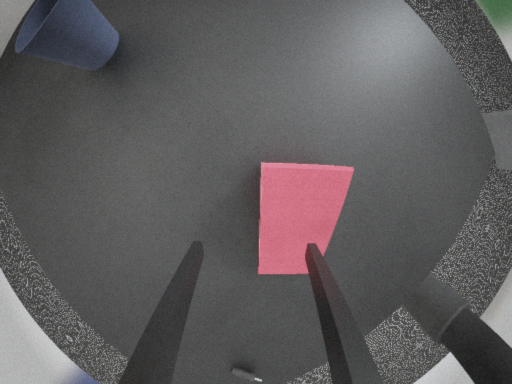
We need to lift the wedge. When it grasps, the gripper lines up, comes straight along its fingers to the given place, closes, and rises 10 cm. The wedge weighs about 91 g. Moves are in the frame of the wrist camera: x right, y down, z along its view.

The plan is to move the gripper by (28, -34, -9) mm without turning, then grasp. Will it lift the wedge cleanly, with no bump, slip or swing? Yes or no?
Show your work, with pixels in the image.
Open fingertips: (249, 191) and (357, 193)
Their height above the table: 37 mm
Way in: clear.
The fingers overlap it by 3 mm from their tips.
Width at the pads: 46 mm
Once gripped, the pads press on it head-on.
Weight: about 91 g
Center of mass: (296, 210)
The pads can hold that.
Answer: Yes

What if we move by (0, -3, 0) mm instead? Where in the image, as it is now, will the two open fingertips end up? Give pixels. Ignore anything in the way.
(202, 243) and (306, 245)

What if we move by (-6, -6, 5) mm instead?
(196, 235) and (295, 238)

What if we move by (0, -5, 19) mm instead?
(209, 234) and (299, 235)

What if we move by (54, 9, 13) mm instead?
(288, 256) and (369, 251)

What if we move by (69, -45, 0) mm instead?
(318, 172) and (398, 177)

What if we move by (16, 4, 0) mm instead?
(229, 255) and (330, 254)
